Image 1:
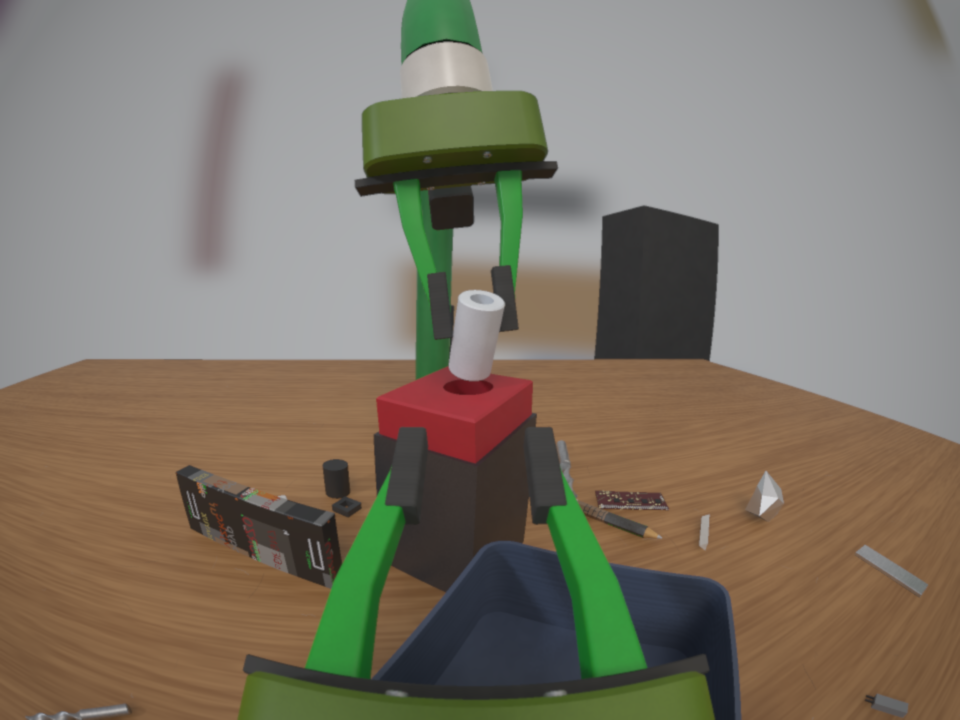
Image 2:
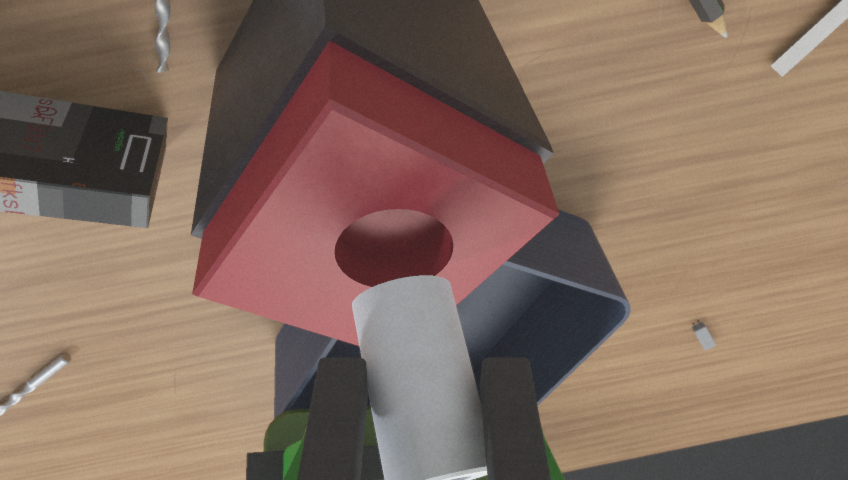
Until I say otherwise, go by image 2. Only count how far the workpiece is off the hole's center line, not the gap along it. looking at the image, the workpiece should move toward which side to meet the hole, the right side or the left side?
the left side

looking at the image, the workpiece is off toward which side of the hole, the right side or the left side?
the right side

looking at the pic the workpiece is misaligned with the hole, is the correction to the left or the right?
to the left

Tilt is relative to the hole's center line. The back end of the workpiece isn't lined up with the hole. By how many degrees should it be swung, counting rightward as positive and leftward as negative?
-6.8°

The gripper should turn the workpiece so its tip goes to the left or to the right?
So the tip goes to the right.

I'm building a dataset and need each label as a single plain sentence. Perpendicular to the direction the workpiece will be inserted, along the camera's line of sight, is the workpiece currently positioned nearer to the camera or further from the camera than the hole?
It is positioned further from the camera.

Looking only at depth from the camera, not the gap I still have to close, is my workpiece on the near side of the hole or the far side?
It's on the far side.

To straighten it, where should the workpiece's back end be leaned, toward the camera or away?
It should be leaned toward the camera.
